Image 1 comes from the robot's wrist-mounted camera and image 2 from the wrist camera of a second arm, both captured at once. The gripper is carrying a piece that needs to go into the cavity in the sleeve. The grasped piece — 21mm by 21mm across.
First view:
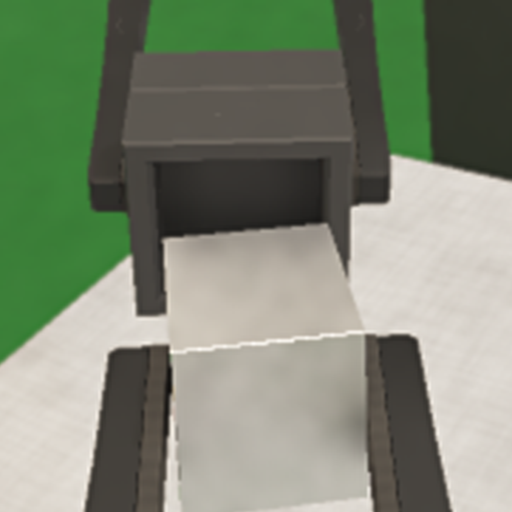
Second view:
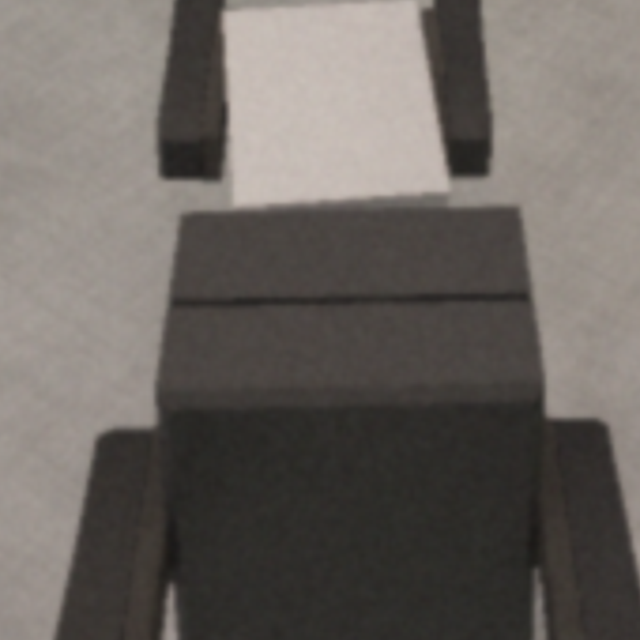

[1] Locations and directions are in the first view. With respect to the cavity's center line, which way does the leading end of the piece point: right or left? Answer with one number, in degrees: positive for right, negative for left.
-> -5.0
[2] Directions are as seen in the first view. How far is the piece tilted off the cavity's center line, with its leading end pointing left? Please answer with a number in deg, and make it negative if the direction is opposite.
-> +5.0
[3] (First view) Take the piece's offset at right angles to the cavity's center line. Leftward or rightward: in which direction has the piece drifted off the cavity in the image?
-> Rightward
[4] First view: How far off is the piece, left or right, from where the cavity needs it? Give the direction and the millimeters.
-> 1.2 mm right
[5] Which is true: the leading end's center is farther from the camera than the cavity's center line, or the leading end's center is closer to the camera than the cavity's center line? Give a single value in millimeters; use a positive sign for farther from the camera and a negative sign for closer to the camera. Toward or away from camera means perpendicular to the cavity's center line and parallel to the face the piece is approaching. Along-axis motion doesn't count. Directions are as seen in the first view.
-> +1.8
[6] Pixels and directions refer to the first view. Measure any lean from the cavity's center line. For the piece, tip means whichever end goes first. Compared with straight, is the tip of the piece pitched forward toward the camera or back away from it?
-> The tip is pitched back away from the camera.
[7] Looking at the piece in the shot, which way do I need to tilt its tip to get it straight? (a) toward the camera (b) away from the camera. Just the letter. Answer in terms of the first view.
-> a
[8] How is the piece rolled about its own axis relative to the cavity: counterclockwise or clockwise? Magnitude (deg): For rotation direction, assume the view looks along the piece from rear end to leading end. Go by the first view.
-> 0.9° counterclockwise
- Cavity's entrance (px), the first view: [240, 231]
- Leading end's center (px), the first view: [249, 304]
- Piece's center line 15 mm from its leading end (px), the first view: [261, 366]
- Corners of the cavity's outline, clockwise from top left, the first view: [152, 166], [324, 162], [322, 292], [161, 297]
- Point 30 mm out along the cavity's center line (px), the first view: [240, 396]
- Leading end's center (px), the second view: [342, 266]
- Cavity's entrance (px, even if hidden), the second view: [353, 337]
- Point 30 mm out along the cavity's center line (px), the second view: [353, 152]
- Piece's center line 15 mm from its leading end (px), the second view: [329, 154]
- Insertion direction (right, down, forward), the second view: [0.03, 0.46, -0.89]
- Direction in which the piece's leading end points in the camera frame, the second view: [0.12, 0.65, -0.75]
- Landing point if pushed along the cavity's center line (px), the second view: [341, 352]
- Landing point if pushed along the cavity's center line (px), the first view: [249, 241]
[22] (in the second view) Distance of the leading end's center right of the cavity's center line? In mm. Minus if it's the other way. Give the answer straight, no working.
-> -1.1
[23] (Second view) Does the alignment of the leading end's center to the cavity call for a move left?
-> No
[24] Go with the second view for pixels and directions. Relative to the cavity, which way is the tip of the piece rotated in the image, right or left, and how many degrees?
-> Right, 5.5 degrees
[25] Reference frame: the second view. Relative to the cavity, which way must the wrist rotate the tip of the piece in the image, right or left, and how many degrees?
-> Left, 5.5 degrees
